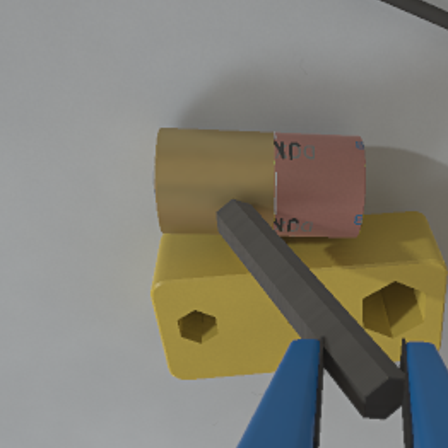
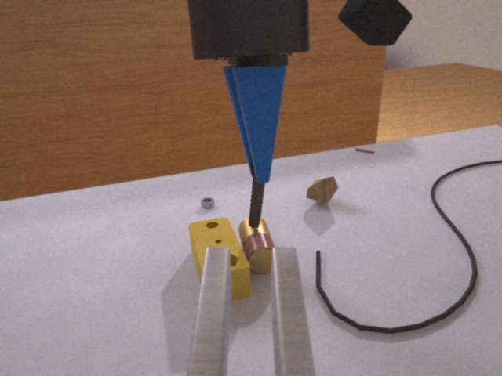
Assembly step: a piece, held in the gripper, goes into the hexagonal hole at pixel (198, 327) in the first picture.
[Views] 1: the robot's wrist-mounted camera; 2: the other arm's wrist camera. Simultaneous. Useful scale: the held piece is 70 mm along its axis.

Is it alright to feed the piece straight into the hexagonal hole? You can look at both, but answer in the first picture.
Not yet. Tilt the piece's tail end 21.6 deg to the left and 3.9 deg further from the camera, pivoting on its tip. Turn it 2.0 deg anticlockwise, as seen from its tail end. Move the piece 7.2 mm to the left and 35.3 mm further from the camera. Then guide it straight in.
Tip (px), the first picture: [233, 217]
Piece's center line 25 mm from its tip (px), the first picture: [276, 268]
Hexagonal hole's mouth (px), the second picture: [212, 225]
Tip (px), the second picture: [254, 224]
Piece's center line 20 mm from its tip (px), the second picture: [255, 209]
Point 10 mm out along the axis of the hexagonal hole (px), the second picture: [211, 214]
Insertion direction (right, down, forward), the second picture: [0.04, 0.90, 0.43]
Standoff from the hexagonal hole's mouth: 1.7 mm
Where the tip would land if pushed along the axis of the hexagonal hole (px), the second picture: [254, 226]
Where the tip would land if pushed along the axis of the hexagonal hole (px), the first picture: [234, 213]
